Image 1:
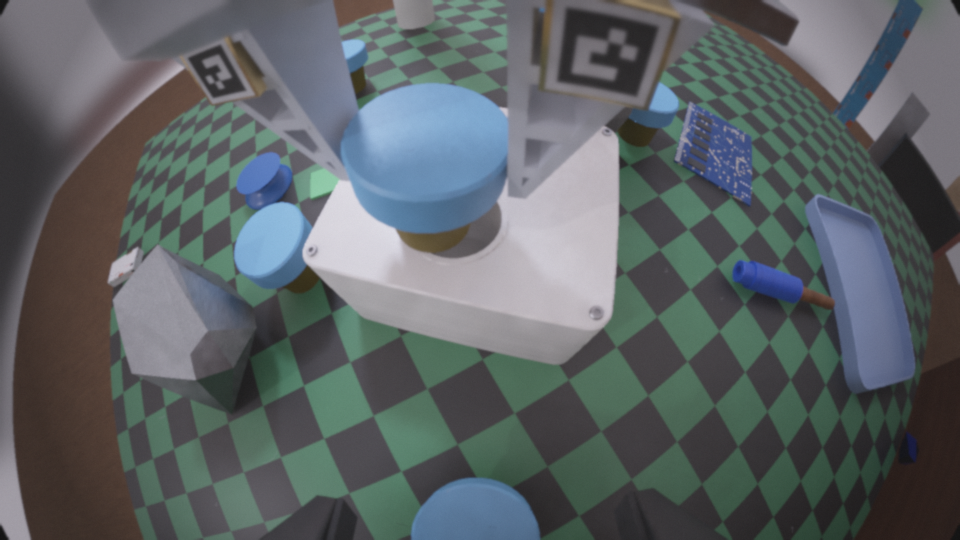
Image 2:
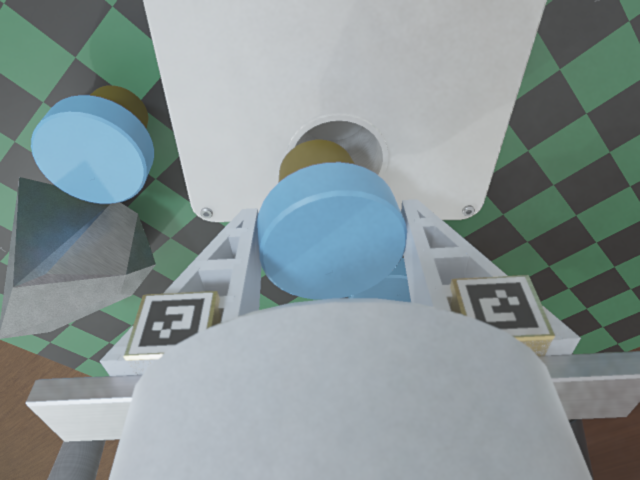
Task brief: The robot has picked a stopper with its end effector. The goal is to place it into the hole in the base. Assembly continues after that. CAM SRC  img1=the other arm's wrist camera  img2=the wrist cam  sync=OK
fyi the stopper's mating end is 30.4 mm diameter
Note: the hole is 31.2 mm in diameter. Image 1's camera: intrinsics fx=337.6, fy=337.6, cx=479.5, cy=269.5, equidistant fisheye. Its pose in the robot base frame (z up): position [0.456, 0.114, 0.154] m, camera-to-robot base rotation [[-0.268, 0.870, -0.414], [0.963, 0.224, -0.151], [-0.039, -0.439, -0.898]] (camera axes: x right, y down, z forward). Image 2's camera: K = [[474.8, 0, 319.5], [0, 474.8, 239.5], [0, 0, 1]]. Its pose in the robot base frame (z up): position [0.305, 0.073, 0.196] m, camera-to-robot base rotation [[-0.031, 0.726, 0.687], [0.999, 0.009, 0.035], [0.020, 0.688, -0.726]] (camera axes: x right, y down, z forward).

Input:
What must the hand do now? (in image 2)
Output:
Swing the stopper's back end 6.9 degrees to the left, pivoting on its leading end. Shift the stopper 7.3 mm to the right and 2.8 mm nearer to the camera. Then slide it straight in.
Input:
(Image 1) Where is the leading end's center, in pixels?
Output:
(432, 219)
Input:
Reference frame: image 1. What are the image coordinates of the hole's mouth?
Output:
(456, 217)
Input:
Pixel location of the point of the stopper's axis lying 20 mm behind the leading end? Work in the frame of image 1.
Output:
(429, 180)
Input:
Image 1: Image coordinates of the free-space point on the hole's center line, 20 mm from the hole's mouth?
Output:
(449, 178)
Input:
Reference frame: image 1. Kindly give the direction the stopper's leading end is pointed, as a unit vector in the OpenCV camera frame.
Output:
[-0.08, 0.42, 0.90]
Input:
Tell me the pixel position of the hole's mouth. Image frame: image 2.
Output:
(337, 161)
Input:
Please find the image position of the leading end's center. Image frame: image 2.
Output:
(316, 172)
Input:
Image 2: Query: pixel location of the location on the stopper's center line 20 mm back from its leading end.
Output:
(324, 208)
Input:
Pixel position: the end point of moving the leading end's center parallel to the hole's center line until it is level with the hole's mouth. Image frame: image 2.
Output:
(316, 169)
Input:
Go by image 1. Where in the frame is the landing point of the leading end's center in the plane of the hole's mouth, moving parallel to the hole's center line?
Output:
(433, 221)
